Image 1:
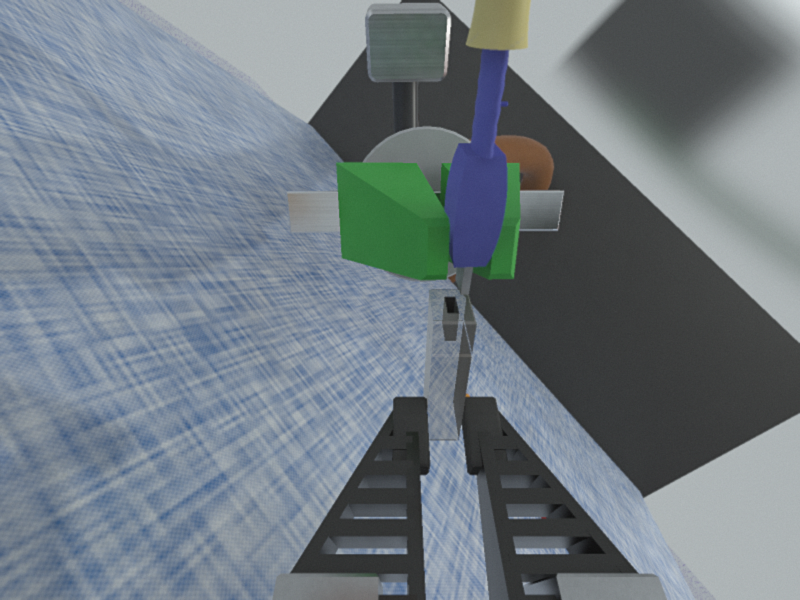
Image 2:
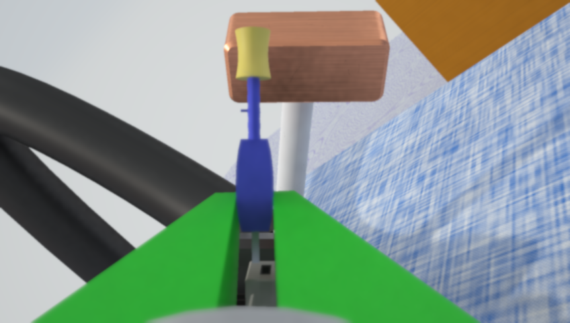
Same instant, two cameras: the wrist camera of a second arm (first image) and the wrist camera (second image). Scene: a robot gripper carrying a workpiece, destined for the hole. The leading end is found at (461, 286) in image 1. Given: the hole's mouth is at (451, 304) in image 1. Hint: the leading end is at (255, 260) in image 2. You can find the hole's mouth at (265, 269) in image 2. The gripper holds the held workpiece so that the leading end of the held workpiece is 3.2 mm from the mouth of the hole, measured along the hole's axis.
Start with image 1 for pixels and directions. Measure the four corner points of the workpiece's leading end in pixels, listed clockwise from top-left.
(455, 279), (463, 278), (468, 294), (460, 295)
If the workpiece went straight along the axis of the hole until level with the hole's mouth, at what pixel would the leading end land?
(460, 298)
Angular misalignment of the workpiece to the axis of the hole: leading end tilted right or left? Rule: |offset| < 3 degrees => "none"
none
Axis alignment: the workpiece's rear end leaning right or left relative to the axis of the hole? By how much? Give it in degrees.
Right, 1 degree
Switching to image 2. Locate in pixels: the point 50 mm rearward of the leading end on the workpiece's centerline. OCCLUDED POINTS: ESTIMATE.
(253, 49)
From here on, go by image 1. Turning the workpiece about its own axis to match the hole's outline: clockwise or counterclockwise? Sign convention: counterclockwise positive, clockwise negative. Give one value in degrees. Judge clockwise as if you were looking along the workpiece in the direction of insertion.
-5
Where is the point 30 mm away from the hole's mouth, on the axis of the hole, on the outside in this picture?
(465, 161)
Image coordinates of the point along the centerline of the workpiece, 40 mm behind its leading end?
(492, 71)
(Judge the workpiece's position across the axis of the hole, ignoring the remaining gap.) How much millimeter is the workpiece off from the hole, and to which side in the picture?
1.8 mm to the right
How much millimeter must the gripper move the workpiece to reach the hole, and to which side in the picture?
1.8 mm to the left
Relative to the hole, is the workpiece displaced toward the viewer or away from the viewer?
Away from the viewer
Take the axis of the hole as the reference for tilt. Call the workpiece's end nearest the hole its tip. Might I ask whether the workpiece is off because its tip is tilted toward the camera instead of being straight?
No
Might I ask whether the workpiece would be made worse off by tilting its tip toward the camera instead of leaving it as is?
No
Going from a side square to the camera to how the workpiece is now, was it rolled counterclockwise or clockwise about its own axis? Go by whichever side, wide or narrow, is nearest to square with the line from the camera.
Counterclockwise
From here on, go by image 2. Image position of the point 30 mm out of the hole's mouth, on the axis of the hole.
(263, 148)
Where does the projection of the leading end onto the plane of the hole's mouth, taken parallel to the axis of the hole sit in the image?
(256, 272)
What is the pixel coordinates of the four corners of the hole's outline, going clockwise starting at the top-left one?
(261, 264), (271, 264), (270, 274), (259, 274)
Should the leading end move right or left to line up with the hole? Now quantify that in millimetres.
Right, 2.4 mm
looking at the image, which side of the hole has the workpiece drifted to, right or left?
left
